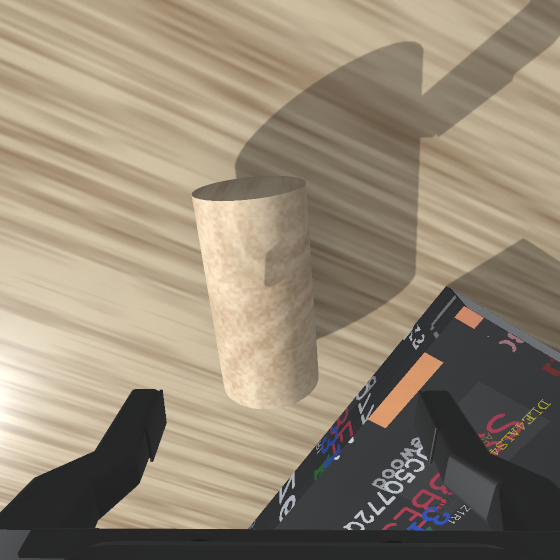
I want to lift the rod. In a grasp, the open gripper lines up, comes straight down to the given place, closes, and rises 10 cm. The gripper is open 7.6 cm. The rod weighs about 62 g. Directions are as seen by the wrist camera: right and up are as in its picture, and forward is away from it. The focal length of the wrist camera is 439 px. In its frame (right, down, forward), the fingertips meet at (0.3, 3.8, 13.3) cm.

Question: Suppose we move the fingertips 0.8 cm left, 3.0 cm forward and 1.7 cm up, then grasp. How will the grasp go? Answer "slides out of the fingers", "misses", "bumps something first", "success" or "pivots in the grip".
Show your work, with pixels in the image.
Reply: Open fingertips: (165, 337) and (369, 338)
Their height above the table: 3.5 cm
Way in: clear.
The fingers overlap it by 0.6 cm from their tips.
They meet a corner or a slope.
That's too steep for friction to hold.
Answer: slides out of the fingers
